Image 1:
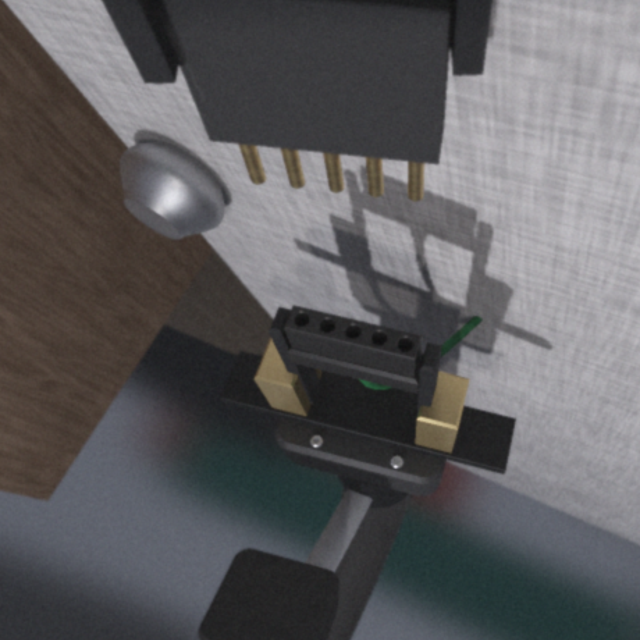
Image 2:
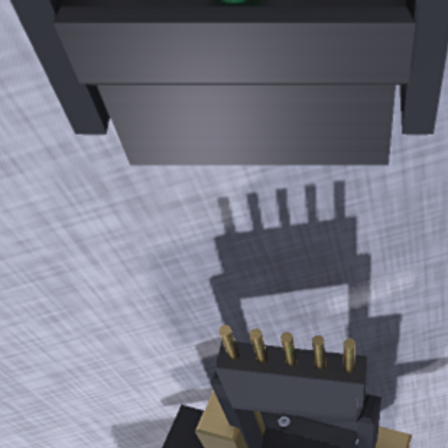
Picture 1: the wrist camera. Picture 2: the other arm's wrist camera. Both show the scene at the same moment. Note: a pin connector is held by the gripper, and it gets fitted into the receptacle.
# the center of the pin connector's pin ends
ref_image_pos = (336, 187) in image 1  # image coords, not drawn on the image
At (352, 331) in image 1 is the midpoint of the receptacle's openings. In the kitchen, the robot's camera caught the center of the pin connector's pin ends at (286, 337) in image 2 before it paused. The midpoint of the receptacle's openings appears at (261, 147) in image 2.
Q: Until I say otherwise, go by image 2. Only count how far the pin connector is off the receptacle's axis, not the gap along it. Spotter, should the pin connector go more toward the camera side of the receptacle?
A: Yes
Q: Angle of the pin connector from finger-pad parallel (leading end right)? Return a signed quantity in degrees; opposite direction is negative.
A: 1
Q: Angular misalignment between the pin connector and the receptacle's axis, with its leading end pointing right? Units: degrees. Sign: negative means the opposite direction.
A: -1
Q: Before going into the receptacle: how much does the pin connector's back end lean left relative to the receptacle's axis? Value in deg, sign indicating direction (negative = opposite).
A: -1
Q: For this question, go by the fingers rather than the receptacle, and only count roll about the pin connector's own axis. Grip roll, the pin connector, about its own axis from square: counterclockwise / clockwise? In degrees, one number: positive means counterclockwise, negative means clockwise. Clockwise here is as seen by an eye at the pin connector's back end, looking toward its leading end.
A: -9
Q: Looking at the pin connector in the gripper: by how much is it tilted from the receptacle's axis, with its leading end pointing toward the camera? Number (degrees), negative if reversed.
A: 1
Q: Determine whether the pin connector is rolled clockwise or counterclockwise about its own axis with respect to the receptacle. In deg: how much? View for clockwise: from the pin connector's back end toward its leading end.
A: 7° counterclockwise
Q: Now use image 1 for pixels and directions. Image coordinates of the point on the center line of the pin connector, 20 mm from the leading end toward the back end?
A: (323, 102)
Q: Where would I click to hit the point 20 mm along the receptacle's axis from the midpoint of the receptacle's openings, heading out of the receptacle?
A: (346, 296)
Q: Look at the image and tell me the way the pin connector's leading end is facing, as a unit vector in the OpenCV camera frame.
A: [-0.02, 0.41, 0.91]
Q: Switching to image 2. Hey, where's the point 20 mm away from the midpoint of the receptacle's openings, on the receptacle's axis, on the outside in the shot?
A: (274, 235)
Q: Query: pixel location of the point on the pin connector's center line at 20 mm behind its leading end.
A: (293, 373)
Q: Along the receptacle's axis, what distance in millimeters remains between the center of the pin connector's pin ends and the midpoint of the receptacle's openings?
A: 59.5 mm
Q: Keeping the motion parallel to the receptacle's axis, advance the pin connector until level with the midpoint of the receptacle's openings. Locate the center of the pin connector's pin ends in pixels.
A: (254, 137)
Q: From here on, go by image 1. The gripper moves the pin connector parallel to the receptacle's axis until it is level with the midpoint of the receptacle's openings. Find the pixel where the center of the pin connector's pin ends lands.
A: (359, 325)
